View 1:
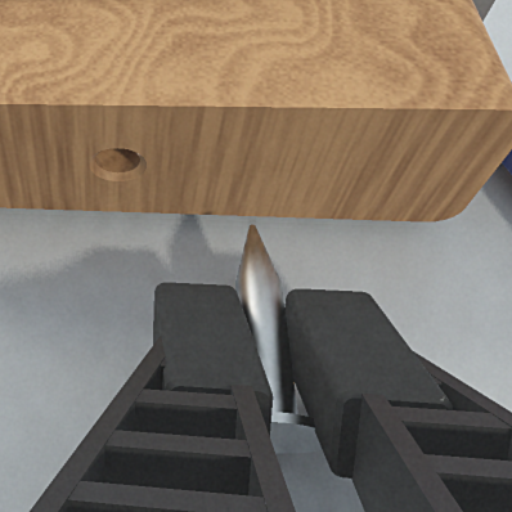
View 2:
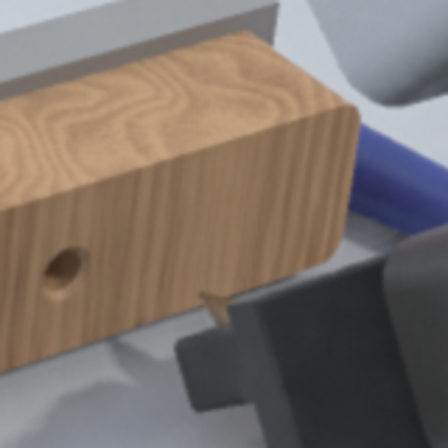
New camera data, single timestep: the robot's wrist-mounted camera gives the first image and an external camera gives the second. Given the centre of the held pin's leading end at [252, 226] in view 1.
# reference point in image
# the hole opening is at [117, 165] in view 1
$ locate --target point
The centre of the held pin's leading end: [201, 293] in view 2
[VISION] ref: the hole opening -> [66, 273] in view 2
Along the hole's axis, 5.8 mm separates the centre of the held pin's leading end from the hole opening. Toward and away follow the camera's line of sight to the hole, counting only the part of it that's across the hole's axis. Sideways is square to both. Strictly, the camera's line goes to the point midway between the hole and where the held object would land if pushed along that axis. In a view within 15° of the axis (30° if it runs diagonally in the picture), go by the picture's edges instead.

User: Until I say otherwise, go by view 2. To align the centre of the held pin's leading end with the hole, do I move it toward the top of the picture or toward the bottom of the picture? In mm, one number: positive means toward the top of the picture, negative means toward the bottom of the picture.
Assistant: -8.6
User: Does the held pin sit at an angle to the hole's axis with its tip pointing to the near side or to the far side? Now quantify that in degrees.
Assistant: far side, 1.0°
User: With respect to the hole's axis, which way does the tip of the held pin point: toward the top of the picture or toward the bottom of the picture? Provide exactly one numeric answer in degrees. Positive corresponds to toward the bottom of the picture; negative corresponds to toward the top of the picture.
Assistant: -0.9
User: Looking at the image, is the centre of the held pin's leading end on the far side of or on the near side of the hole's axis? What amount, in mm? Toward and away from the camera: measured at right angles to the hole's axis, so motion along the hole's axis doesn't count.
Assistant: far side, 16.9 mm
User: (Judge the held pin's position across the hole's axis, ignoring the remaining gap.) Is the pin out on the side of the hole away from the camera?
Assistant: Yes
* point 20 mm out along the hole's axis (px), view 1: [115, 301]
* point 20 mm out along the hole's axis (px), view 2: [163, 350]
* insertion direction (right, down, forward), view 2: [-0.60, -0.48, 0.64]
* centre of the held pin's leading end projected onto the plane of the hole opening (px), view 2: [173, 272]
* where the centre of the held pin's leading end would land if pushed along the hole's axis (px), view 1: [247, 190]
